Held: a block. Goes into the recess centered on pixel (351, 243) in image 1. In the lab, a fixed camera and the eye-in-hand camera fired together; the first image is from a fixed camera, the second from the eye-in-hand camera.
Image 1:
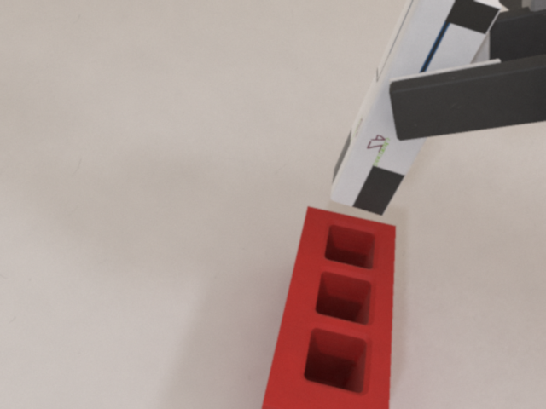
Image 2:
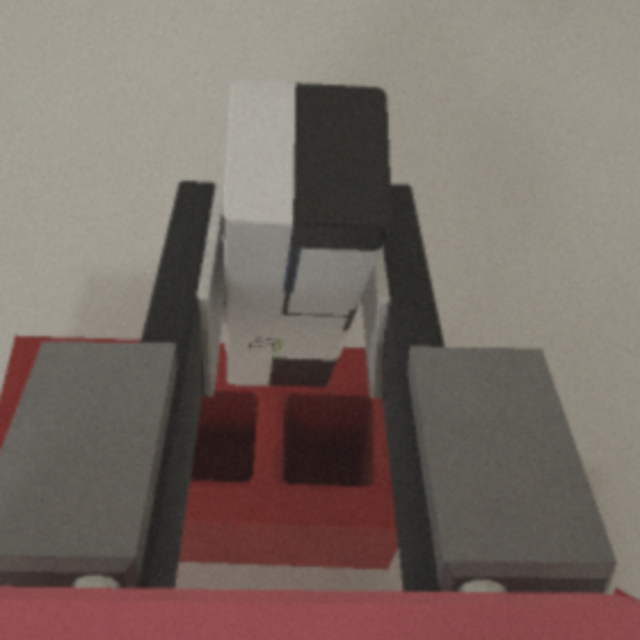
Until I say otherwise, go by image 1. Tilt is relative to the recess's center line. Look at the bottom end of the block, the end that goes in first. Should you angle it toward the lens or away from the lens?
away
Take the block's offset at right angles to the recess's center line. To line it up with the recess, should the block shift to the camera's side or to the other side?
the other side
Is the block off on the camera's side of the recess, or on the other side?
the camera's side
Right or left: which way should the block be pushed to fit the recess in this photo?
It should be pushed to the right.
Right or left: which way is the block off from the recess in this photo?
It's off to the left.
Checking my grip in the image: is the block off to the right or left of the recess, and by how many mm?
Left, 4.7 mm
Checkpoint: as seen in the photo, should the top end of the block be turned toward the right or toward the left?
left
